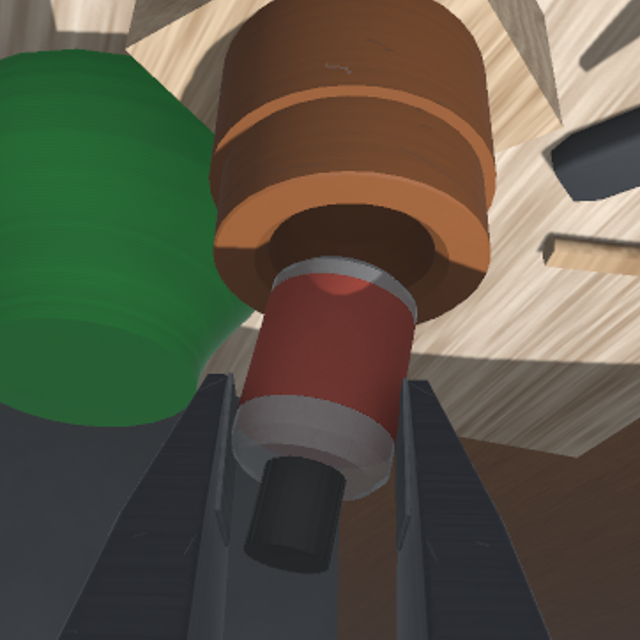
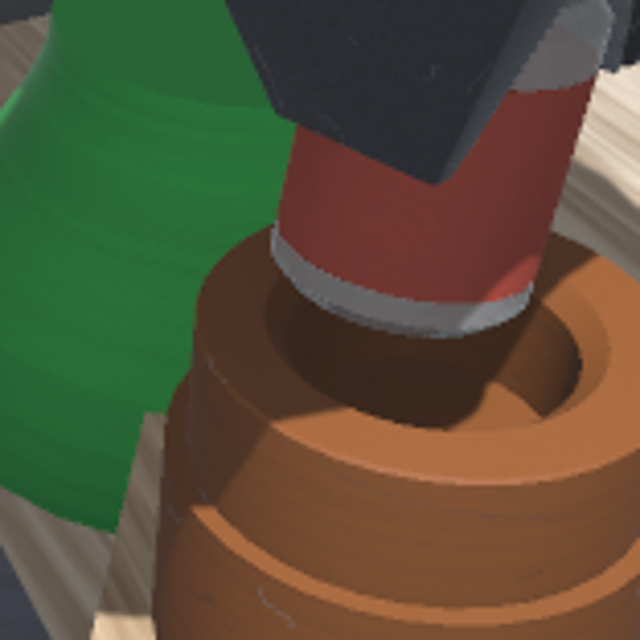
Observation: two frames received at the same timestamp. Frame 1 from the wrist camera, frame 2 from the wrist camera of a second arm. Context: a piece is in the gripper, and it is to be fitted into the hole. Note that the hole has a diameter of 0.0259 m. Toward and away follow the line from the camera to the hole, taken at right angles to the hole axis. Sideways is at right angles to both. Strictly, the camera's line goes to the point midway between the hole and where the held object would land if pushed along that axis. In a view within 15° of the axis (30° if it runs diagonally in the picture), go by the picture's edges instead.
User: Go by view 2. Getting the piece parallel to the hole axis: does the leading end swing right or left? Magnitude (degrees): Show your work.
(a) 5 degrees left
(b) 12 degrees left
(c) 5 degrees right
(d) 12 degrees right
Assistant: Leading end at [393, 284]
10 mm back along its center line: [418, 188]
If it were straight, that would be at [407, 194]
The difference has a component of 10.2 px right
At about 11.77 px/mm, that's 10.2 / 11.77 = 0.9 mm
Its rear end leans asin(0.9 / 10) = 5° that way, so its leading end points left
Answer: c
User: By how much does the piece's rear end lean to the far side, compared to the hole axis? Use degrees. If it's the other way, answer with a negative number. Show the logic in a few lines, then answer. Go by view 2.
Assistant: If it were straight, the piece would be seen about 55° from end-on
It's seen about 64° from end-on
Its rear end leans 64 - 55 = 9° to the far side, so its leading end points to the near side
Answer: 9
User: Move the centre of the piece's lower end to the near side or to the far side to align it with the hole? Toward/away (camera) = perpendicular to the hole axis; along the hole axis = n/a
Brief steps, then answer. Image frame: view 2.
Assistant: View 2: leading end at [393, 284], hole at [433, 326]
View 1: leading end at [346, 292], hole at [351, 265]
Let g be the gap along the axis, d the offset away from view 2's camera, and s the offset to the right in view 2
s ≈ -4.1 mm
In view 2 it looks 3.2 mm out along the axis: 0.81 g + 0.59 d + 0.01 s = 3.2
In view 1 it looks -0.7 mm across the axis (right is positive): -0.87 d - 0.49 s = -0.7
Solving: g = 1.7 mm, d = 3.1 mm
Answer: Near side
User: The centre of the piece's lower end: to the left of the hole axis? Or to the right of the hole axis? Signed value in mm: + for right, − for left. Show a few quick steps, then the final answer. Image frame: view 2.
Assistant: Leading end at [393, 284], hole at [433, 326]
Gap along the axis ≈ 1.8 mm
Pushed straight in, it lands at [390, 300]
Its miss has a component of 46.7 px left
Scale that way ≈ 11.48 px/mm
Offset = 46.7 / 11.48 = 4.1 mm
Answer: -4.1
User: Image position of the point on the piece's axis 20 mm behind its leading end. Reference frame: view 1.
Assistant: [321, 405]
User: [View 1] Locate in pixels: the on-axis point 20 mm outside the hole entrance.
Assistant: [350, 380]
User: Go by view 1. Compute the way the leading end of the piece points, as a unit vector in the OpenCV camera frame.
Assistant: [0.19, -0.82, 0.54]
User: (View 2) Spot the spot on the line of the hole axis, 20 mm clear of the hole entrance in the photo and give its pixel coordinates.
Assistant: [466, 139]
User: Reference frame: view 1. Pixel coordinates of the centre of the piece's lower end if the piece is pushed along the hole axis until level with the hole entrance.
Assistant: [346, 283]
